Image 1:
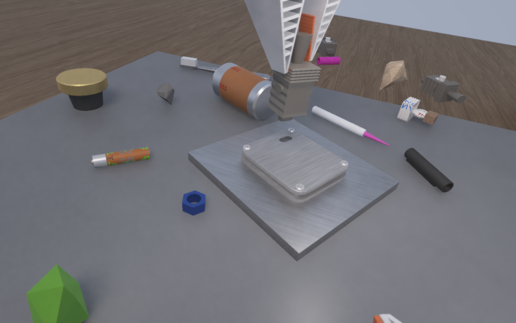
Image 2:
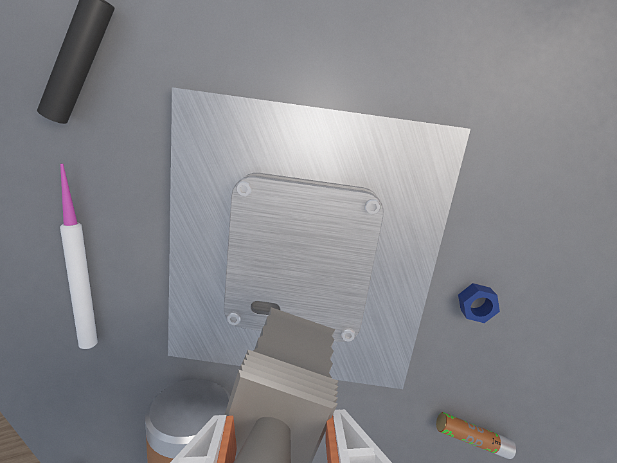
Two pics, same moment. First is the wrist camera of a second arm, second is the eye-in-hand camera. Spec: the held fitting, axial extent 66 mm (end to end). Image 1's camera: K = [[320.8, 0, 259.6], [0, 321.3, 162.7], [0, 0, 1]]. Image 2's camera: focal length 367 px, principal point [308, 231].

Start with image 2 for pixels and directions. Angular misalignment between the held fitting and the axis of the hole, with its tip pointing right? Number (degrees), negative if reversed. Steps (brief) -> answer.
Tip at [297, 331]
50 mm back along its center line: [270, 439]
If it were straight, that would be at [281, 441]
The difference has a component of 11.7 px left
At about 3.91 px/mm, that's 11.7 / 3.91 = 3.0 mm
Its tail end leans asin(3.0 / 50) = 3° that way, so its tip points right
Answer: 3
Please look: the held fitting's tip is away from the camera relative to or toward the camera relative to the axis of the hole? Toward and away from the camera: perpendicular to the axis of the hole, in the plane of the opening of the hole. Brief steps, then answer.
Image 2: tip at [297, 331], hole at [265, 308]
Image 1: tip at [285, 119], hole at [285, 138]
Let g be the gap along the axis, d the offset away from image 2's camera, and s the offset to the right in image 2
s ≈ 15.2 mm
In image 2 it looks 4.6 mm out along the axis: 0.52 g + 0.85 d - 0.07 s = 4.6
In image 1 it looks 15.7 mm out along the axis: 0.86 g + 0.37 d - 0.36 s = 15.7
Solving: g = 29.5 mm, d = -11.4 mm
Answer: toward
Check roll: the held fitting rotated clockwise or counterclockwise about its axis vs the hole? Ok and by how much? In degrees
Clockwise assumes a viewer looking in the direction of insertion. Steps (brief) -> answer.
Across its tip, its midline runs from [281, 325] to [312, 336]
Matched to the hole, that would run from [280, 328] to [313, 334]
So it's rolled about 10° clockwise
Answer: clockwise, 10°
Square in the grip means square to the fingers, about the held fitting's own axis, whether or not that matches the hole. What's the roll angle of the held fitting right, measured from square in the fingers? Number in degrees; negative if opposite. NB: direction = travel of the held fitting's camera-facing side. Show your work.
Across its tip, its midline runs from [281, 325] to [312, 336]
Square in the fingers, that would run from [280, 330] to [313, 331]
So it's rolled about 19° right
Answer: 19
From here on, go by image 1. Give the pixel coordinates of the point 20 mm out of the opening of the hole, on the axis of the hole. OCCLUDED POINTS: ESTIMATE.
[288, 119]
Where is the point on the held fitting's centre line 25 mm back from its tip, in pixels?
[291, 90]
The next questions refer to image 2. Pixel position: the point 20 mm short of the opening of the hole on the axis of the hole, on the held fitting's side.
[257, 332]
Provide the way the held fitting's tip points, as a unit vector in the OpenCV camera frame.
[0.11, -0.30, 0.95]
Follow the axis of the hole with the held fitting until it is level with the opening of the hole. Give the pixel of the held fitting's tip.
[302, 295]
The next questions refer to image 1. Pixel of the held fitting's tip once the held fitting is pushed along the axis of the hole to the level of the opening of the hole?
[280, 149]
